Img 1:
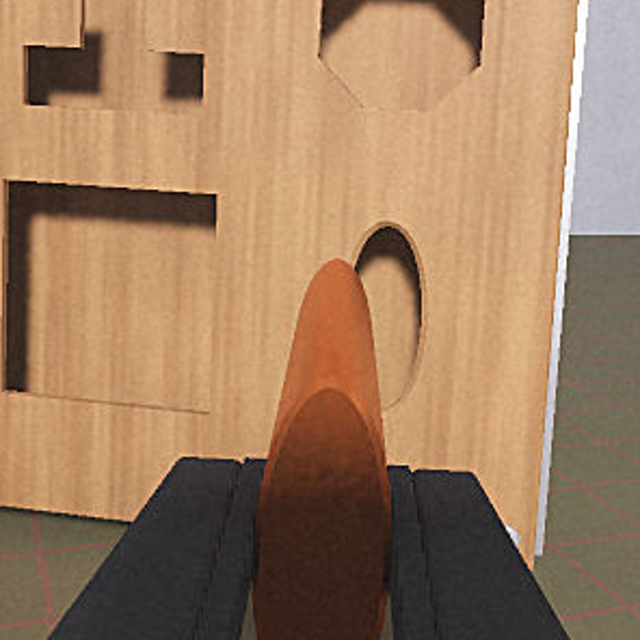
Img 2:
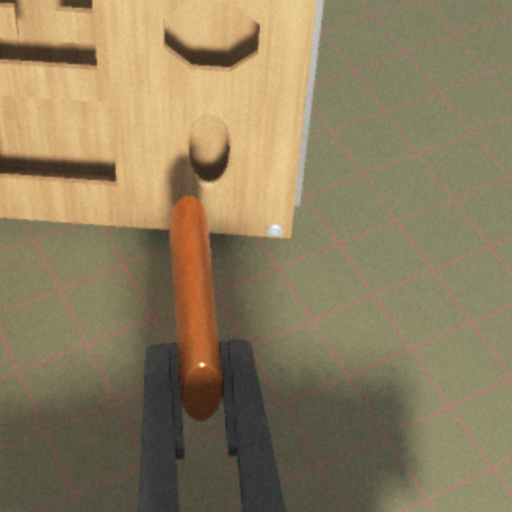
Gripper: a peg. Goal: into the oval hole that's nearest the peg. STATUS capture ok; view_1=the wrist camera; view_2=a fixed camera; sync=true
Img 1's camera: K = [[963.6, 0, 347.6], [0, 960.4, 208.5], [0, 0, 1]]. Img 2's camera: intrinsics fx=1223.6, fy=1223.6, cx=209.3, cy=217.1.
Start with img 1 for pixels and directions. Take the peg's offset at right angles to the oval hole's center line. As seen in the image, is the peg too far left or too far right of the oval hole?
Too far left
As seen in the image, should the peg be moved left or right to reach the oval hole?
Right
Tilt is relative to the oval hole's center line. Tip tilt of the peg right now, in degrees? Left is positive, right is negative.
+9°
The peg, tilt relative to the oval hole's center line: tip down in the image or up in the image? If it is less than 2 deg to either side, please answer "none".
none
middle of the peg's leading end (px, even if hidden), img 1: [332, 365]
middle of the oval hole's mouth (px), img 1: [382, 321]
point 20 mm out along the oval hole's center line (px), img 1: [367, 350]
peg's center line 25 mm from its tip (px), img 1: [328, 426]
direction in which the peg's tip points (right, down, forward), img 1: [0.00, -0.12, 0.99]
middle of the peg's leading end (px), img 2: [188, 226]
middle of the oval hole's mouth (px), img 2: [208, 152]
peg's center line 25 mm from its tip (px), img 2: [194, 295]
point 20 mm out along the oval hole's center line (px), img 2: [203, 201]
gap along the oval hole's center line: 29.8 mm
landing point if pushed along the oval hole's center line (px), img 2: [197, 151]
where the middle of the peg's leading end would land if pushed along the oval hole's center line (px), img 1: [361, 319]
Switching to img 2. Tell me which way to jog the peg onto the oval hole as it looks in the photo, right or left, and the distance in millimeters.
Right, 3.7 millimeters
